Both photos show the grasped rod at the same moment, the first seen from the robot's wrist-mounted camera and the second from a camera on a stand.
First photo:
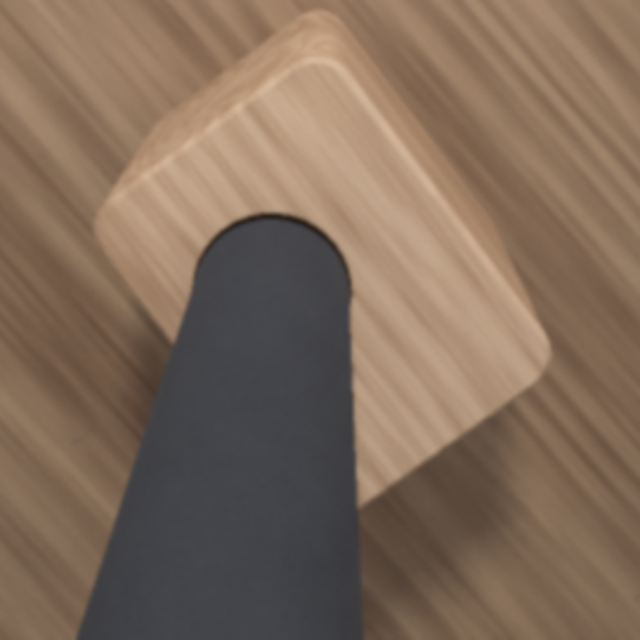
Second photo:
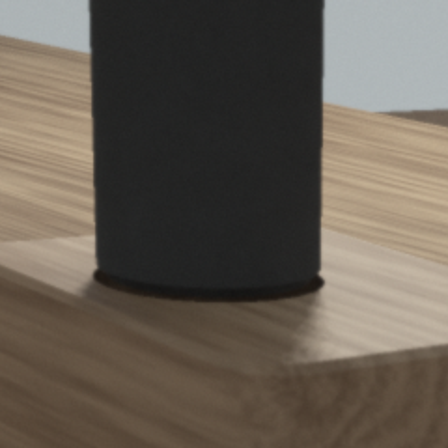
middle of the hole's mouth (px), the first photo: (272, 291)
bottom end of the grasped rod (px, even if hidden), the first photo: (272, 293)
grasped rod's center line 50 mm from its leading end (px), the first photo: (253, 423)
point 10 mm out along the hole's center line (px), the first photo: (269, 312)
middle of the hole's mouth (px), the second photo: (210, 277)
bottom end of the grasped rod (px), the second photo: (210, 276)
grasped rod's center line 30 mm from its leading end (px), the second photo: (208, 58)
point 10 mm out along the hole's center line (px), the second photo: (210, 207)
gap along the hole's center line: 0.000 m
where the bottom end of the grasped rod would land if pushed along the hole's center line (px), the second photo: (210, 277)
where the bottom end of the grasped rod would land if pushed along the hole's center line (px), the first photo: (272, 292)

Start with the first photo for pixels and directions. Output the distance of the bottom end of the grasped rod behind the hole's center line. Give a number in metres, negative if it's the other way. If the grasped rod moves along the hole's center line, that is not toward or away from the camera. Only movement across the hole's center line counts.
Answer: 0.000

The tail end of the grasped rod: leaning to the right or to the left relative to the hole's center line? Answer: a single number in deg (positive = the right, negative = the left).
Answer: 0

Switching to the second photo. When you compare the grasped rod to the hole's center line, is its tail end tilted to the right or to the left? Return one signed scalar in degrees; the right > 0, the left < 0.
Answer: 0
